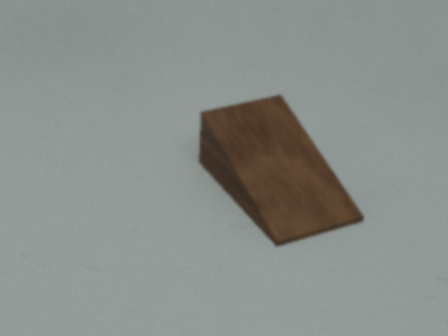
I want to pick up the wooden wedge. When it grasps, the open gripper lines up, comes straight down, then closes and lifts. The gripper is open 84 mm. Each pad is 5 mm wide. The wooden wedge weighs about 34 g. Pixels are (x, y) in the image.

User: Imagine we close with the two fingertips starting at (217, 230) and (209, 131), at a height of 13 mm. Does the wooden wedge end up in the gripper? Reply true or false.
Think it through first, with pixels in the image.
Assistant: Way in: clear.
The fingers overlap it by 17 mm from their tips.
They meet a corner or a slope.
That's too steep for friction to hold.
Answer: false
